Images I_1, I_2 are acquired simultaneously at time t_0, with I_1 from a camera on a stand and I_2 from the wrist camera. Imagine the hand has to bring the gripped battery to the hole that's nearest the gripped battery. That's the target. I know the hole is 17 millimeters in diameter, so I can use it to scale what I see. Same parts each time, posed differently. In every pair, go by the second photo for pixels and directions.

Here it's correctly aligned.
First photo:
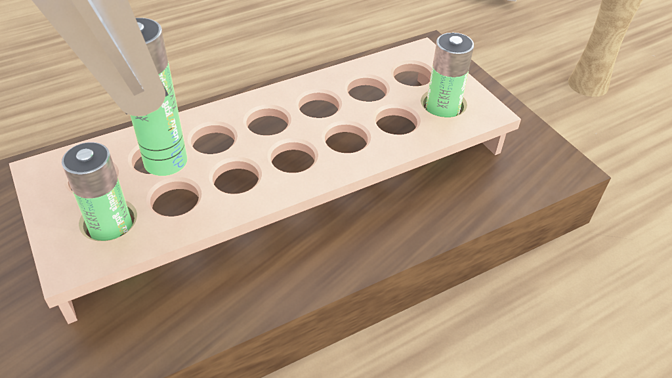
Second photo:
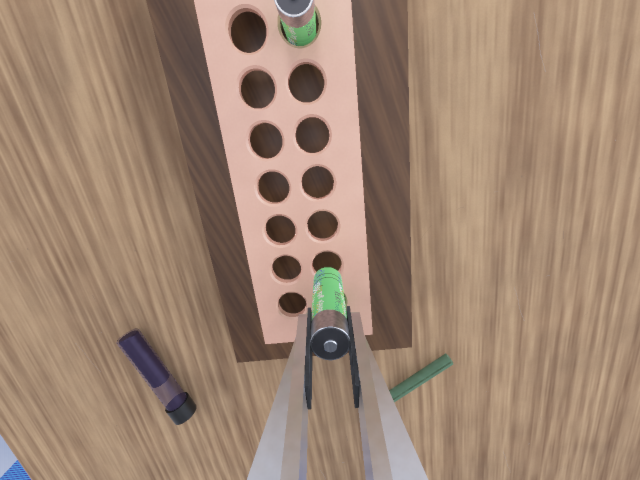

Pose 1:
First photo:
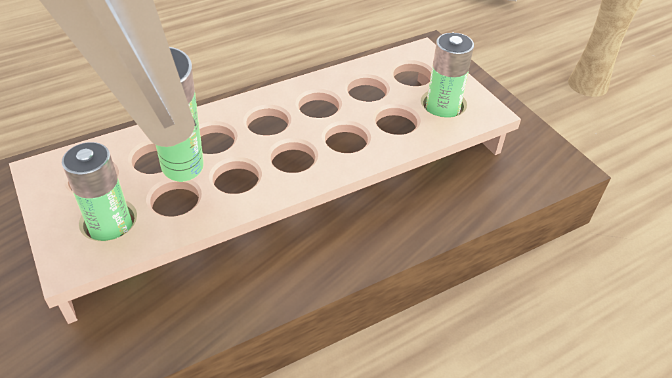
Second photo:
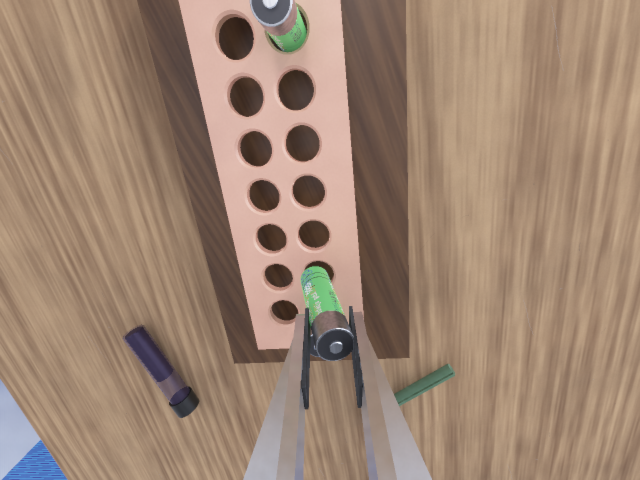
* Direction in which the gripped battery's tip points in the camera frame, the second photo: [-0.17, -0.35, 0.92]
